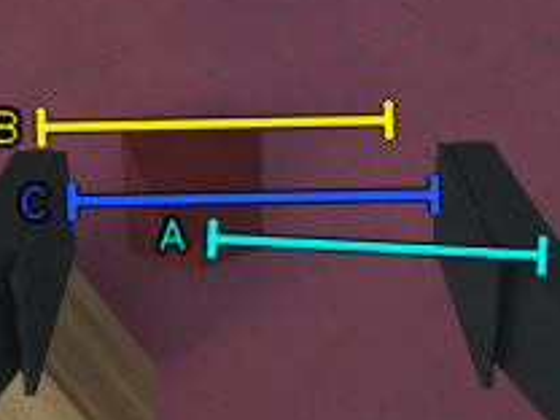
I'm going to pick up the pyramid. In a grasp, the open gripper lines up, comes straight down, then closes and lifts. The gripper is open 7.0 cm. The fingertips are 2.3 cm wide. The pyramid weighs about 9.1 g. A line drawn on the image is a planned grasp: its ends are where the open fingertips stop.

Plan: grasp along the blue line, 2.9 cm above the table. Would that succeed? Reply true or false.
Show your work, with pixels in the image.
Open fingertips: (72, 201) and (434, 194)
Way in: clear.
Between the pads: nothing. They close 1.0 cm short of it.
Answer: false
